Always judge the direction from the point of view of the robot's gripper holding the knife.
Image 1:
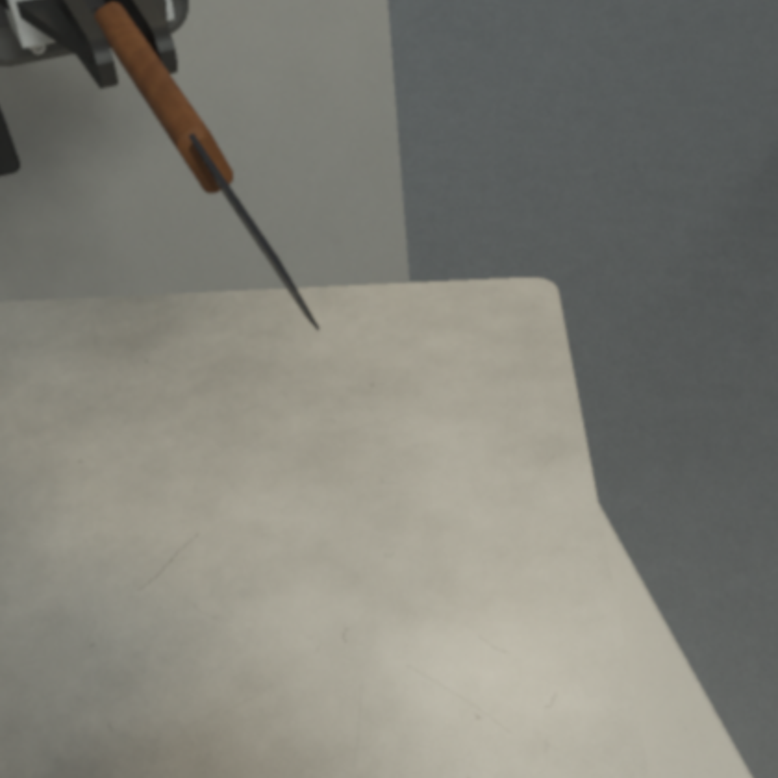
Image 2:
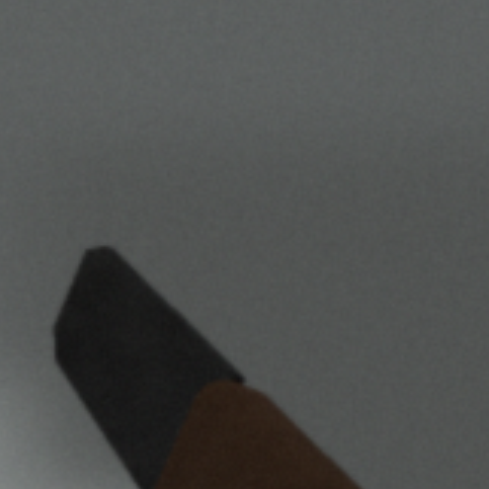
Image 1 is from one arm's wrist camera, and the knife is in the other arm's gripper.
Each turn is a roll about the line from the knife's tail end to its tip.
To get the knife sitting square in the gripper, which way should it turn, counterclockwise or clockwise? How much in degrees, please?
Counterclockwise, 19.8°
